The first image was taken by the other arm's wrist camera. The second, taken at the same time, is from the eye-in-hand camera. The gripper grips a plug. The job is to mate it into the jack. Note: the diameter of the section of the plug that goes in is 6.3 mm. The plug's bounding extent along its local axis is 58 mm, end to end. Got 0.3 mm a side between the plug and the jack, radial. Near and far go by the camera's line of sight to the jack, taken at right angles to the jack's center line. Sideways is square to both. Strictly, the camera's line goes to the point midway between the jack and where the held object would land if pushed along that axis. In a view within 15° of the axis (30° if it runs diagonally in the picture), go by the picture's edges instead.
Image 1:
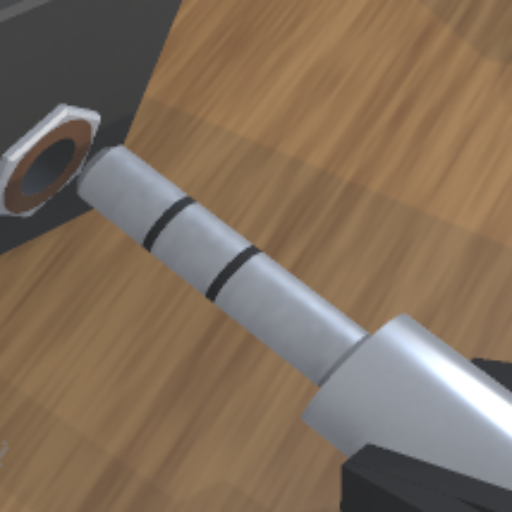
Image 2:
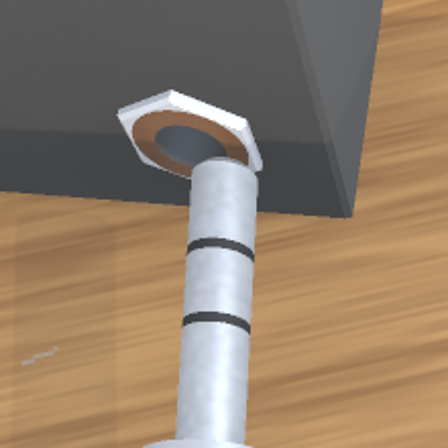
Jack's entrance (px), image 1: [47, 167]
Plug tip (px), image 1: [94, 165]
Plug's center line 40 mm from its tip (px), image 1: [451, 444]
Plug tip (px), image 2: [225, 169]
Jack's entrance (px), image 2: [191, 147]
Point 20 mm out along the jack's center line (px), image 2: [157, 328]
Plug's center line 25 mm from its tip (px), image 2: [212, 408]
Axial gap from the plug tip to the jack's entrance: 2.3 mm
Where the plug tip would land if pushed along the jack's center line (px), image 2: [229, 148]
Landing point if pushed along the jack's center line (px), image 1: [76, 151]
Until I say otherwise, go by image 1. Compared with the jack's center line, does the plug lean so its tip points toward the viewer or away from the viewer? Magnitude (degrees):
Toward, 6 deg
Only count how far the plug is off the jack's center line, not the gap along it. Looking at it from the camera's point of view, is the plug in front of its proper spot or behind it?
behind
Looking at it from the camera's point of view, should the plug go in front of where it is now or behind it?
front
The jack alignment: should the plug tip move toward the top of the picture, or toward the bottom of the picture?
Down
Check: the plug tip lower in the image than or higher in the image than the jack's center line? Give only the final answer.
Higher
